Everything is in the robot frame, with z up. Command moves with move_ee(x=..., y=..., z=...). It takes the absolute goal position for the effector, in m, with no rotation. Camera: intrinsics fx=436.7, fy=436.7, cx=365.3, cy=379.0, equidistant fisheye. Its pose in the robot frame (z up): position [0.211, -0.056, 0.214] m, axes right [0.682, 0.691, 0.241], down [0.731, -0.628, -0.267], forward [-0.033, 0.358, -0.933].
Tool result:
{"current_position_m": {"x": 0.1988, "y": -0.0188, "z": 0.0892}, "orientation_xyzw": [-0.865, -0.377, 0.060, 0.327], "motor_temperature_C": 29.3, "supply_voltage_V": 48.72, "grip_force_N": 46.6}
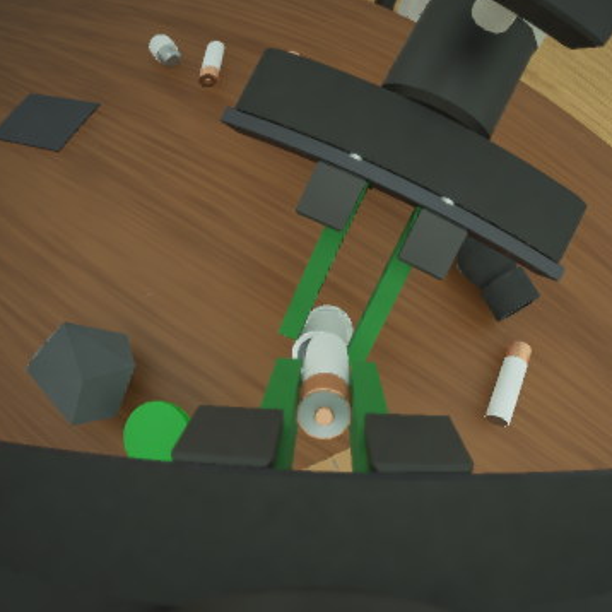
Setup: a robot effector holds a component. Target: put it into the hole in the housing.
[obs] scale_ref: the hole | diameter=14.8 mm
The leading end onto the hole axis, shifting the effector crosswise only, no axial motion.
move_ee(x=0.1978, y=-0.0224, z=0.0867)
